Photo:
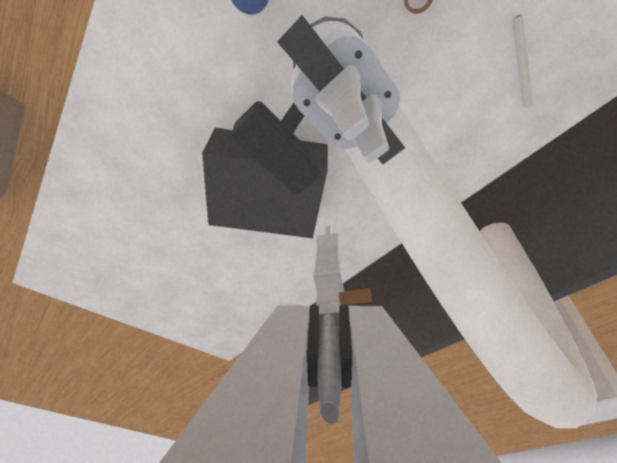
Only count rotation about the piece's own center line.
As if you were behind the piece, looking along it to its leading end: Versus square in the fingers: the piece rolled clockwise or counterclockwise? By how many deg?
Counterclockwise, 9.6°
